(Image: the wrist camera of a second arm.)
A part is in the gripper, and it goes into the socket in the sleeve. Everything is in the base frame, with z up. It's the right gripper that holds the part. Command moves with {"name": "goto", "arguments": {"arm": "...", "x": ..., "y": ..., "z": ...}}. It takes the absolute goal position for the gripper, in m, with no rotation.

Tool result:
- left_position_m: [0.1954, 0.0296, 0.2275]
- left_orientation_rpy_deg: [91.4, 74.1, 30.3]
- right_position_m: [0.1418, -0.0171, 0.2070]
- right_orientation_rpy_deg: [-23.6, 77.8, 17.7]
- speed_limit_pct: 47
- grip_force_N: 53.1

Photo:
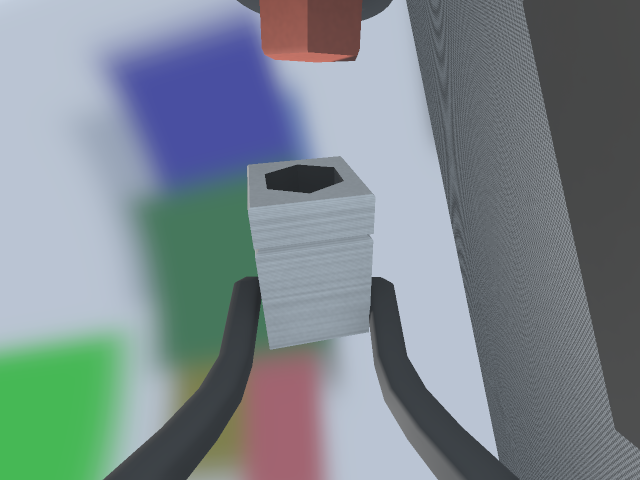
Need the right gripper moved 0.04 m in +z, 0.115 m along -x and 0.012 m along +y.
{"name": "goto", "arguments": {"arm": "right", "x": 0.0268, "y": -0.0051, "z": 0.2470}}
